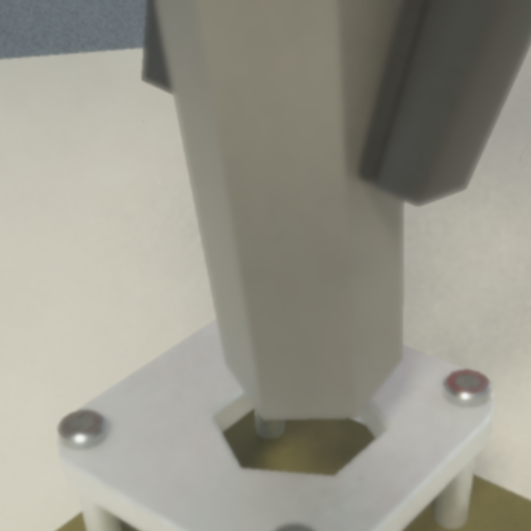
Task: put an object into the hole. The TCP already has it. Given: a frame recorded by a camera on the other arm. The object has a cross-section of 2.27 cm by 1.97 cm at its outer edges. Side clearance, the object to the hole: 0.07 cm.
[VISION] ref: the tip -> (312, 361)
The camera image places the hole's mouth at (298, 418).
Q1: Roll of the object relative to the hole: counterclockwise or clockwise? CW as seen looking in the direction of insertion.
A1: counterclockwise
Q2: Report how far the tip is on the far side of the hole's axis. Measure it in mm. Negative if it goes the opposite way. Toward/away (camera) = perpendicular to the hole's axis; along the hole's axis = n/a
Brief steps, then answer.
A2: Tip at (312, 361), hole at (298, 418)
Gap along the axis ≈ 11.5 mm
Pushed straight in, it lands at (313, 431)
Its miss has a component of 12.6 px towards the camera
Scale that way ≈ 4.56 px/mm
Offset = 12.6 / 4.56 = 2.8 mm
Final answer: -2.8
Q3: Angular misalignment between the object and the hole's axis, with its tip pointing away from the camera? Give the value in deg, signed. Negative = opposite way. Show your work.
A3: Tip at (312, 361)
30 mm back along its center line: (293, 153)
If it were straight, that would be at (311, 130)
The difference has a component of 18.2 px towards the camera
At about 3.73 px/mm, that's 18.2 / 3.73 = 4.9 mm
Its upper end leans asin(4.9 / 30) = 9° that way, so its tip points away from the camera
Final answer: 9
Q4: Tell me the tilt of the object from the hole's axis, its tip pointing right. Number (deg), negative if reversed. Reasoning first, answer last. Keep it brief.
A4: Tip at (312, 361)
30 mm back along its center line: (293, 153)
If it were straight, that would be at (311, 130)
The difference has a component of 18.4 px left
At about 9.5 px/mm, that's 18.4 / 9.5 = 1.9 mm
Its upper end leans asin(1.9 / 30) = 4° that way, so its tip points right
Final answer: 4
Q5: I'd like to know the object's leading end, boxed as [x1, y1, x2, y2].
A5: [229, 309, 397, 419]
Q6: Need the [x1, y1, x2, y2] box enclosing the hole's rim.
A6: [215, 372, 382, 471]
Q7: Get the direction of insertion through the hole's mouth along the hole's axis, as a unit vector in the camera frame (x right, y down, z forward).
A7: [0.04, 0.76, 0.64]
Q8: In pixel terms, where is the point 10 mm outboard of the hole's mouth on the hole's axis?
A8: (297, 359)
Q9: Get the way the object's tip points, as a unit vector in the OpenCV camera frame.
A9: [0.11, 0.65, 0.76]
